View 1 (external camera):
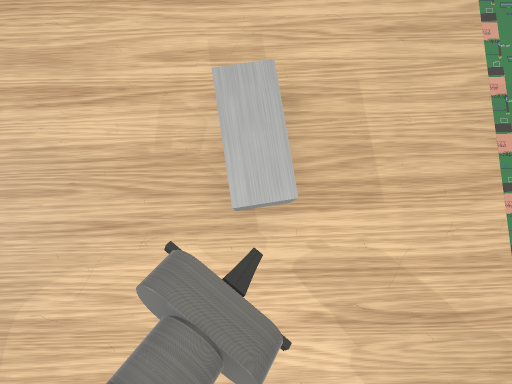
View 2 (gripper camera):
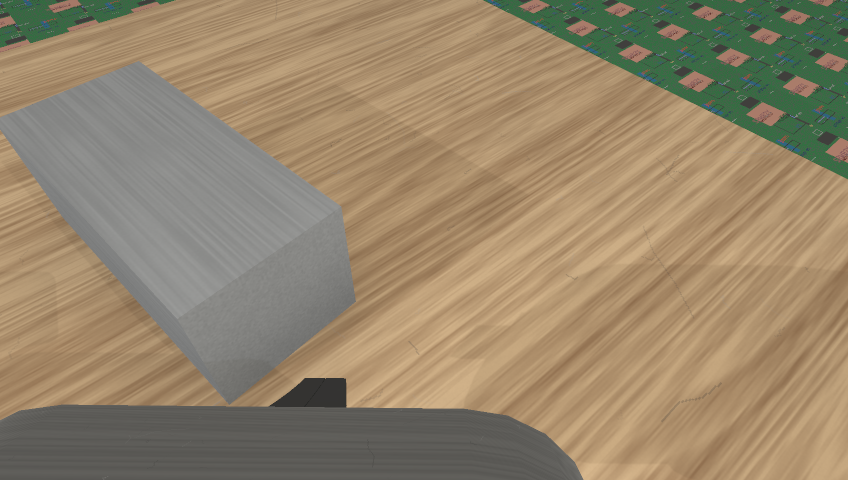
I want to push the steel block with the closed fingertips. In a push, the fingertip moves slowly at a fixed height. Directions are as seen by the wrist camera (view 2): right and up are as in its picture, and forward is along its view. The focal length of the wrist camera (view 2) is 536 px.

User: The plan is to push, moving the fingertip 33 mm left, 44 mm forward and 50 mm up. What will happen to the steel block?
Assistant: It slides, and turns counterclockwise by about 10° (seen from above).

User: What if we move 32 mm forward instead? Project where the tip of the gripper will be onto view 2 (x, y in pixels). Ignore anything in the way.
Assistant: (344, 362)

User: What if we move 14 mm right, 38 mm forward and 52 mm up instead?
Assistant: (391, 199)

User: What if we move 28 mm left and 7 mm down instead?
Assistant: (217, 417)

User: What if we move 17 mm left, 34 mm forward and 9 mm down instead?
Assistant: (292, 388)

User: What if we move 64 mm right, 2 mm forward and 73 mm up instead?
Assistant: (573, 106)

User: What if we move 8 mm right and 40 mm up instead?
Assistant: (356, 235)

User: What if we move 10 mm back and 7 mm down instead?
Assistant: (318, 432)
